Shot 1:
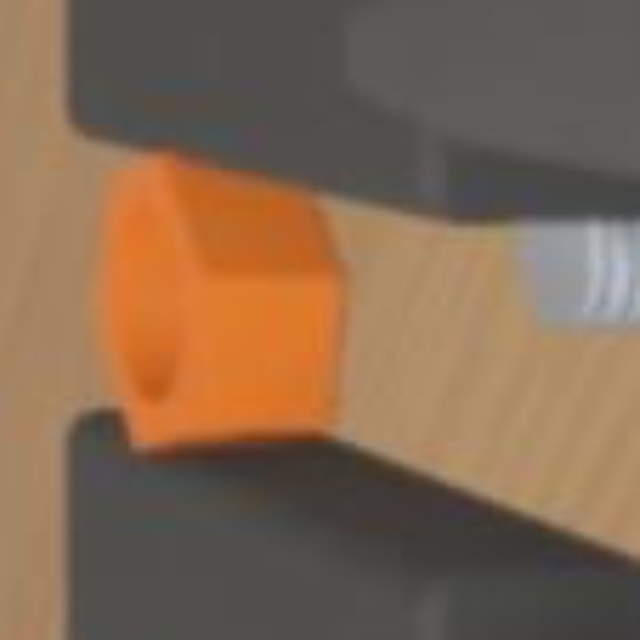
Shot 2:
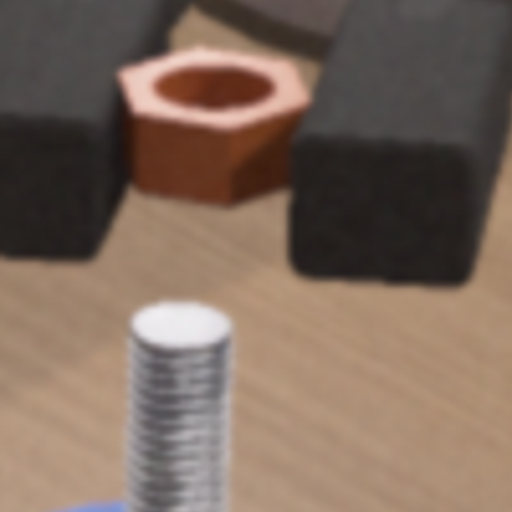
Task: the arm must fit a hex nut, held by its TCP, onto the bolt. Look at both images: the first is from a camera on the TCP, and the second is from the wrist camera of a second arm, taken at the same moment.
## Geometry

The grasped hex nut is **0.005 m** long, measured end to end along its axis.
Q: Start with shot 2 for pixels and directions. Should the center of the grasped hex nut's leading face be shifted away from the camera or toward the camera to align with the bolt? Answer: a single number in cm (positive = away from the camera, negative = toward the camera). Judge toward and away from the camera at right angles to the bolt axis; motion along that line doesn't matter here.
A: 0.02
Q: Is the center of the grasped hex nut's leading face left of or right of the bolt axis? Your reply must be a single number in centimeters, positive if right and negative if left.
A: 0.15
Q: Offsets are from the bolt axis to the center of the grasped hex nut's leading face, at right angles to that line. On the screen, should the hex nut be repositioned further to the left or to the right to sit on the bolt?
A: It should be repositioned further to the left.
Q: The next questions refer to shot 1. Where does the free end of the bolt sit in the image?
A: (554, 249)
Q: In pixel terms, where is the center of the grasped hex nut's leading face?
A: (288, 301)
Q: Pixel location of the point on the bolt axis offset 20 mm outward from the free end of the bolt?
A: (2, 267)
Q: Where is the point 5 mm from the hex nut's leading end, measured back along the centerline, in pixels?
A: (150, 303)
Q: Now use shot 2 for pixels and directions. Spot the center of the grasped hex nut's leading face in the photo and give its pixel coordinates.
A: (213, 171)
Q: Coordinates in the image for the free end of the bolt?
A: (181, 325)
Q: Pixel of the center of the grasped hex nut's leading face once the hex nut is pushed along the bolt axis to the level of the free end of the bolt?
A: (208, 327)
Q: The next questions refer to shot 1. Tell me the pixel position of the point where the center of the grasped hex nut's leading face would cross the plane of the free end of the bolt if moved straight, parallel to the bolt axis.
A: (555, 292)
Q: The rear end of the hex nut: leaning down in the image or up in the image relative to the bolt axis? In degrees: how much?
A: 1.2 degrees up
